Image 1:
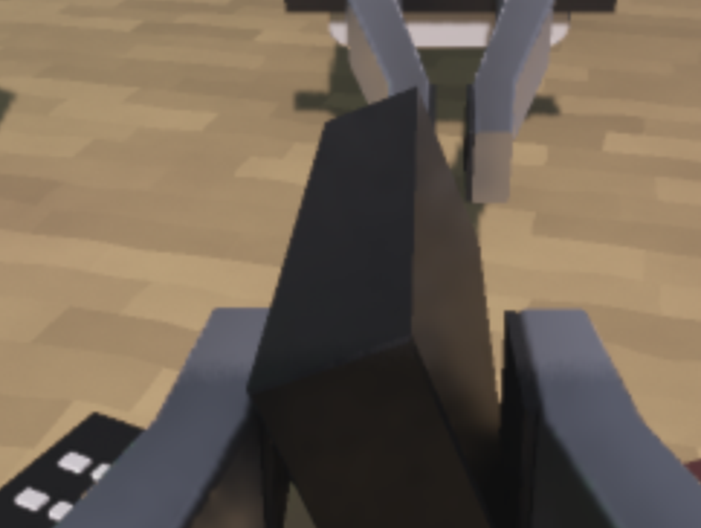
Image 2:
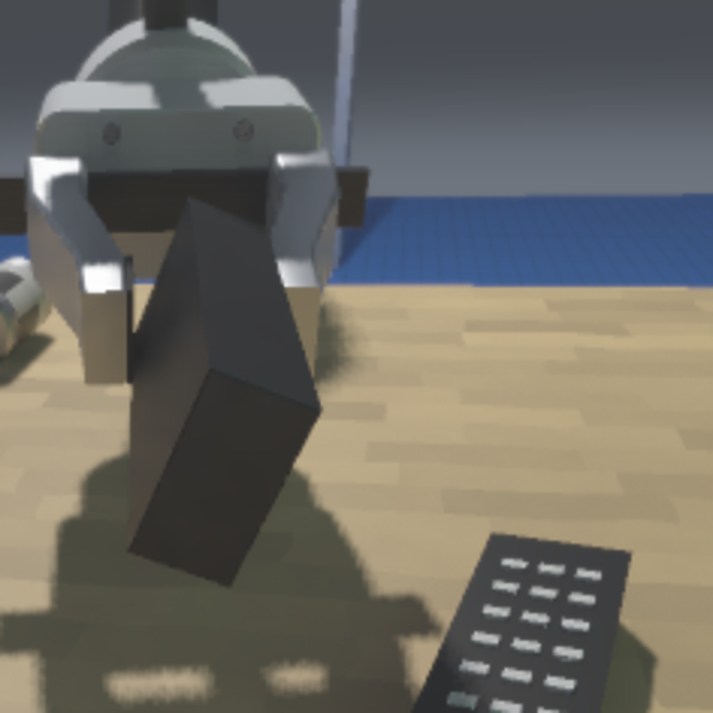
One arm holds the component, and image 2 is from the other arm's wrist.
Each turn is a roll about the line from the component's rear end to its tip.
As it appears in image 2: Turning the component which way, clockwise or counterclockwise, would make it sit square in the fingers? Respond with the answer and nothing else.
Counterclockwise
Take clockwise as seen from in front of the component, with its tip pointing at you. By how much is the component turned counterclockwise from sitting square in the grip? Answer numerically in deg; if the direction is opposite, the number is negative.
-22
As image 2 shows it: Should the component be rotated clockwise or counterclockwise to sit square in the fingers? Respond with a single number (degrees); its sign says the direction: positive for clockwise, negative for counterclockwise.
-22
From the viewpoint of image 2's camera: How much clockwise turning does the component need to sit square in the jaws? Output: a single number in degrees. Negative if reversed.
-22
